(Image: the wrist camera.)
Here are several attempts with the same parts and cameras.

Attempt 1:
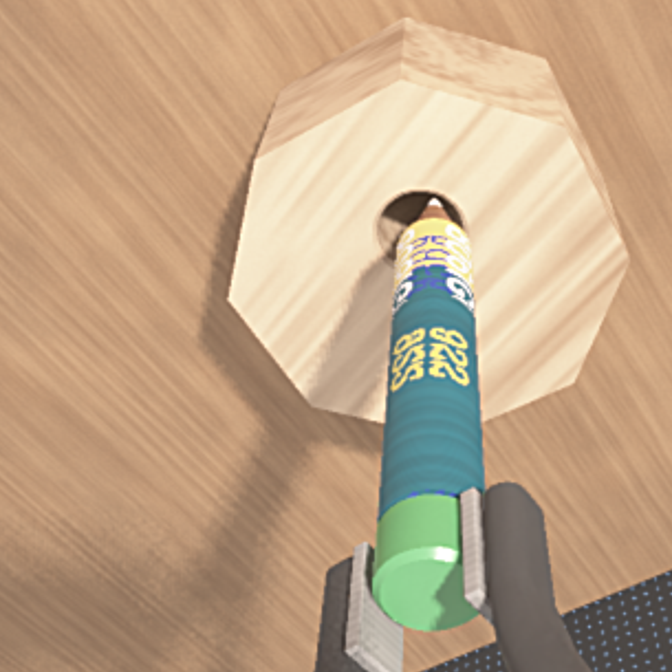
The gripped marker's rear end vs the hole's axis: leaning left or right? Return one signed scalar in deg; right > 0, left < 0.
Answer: 0

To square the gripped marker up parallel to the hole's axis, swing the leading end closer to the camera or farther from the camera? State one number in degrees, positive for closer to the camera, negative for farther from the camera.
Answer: 1

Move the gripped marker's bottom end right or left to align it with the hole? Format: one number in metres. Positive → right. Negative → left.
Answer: -0.0031

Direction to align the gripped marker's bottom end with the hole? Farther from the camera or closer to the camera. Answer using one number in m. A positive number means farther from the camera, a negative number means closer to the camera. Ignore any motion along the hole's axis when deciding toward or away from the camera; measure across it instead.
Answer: 0.0081

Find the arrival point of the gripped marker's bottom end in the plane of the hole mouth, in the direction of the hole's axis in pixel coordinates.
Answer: (434, 202)

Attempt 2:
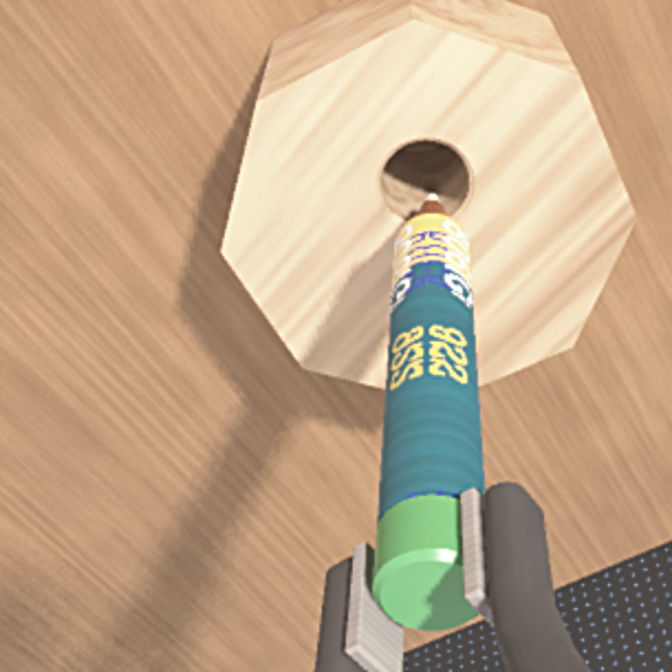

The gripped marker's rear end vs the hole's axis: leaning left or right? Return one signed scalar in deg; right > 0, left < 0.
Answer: -3

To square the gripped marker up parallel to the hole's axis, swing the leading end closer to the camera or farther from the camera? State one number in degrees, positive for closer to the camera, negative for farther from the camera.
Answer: 0

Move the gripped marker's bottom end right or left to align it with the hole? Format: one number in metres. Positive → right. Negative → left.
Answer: -0.0012

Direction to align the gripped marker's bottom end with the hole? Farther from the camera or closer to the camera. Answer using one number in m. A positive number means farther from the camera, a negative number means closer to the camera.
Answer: -0.0027

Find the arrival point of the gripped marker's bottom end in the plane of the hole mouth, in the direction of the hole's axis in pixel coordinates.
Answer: (432, 196)

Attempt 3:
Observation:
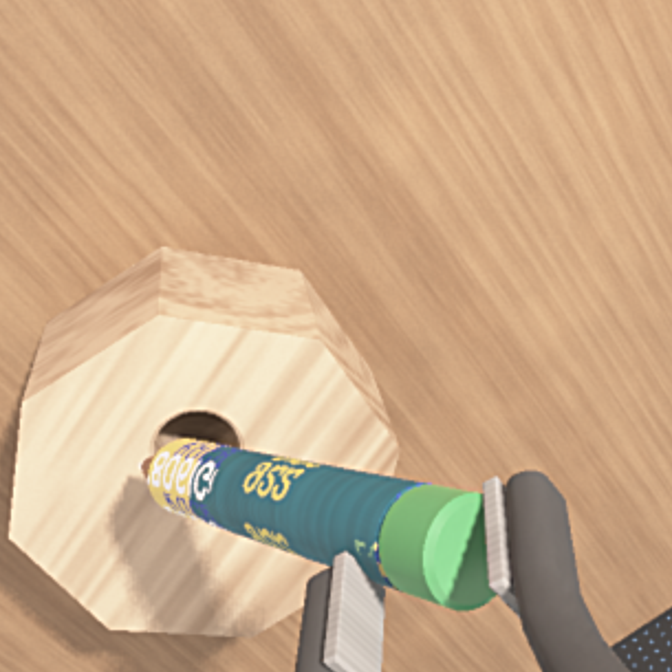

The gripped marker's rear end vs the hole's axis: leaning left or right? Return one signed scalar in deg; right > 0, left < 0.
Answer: 22

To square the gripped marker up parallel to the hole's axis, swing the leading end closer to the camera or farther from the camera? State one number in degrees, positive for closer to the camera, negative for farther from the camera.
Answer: 25

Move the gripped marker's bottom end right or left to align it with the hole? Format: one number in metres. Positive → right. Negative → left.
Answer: 0.0125

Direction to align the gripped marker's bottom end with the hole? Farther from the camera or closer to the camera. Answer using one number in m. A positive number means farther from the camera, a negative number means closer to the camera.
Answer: 0.0028

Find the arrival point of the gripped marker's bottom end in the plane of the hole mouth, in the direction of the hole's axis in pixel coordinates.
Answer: (143, 439)
